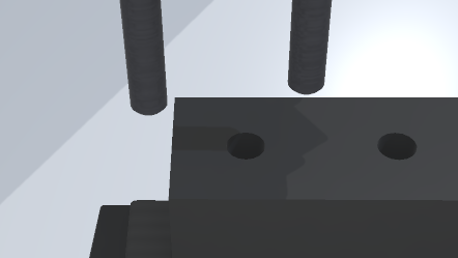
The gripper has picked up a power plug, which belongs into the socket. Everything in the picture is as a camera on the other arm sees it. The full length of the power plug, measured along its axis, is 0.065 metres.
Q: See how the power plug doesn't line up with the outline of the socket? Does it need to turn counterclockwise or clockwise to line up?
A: clockwise
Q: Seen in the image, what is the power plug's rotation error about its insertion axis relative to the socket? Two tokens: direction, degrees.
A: anticlockwise 12
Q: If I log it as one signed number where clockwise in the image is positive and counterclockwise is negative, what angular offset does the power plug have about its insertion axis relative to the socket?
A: -12°
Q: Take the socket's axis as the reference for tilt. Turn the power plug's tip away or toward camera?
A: away
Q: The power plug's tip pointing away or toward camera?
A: toward
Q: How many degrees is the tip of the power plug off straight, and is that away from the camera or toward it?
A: 5°, toward the camera
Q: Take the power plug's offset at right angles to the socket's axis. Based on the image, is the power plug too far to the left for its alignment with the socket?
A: Yes
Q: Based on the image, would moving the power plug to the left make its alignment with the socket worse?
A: Yes
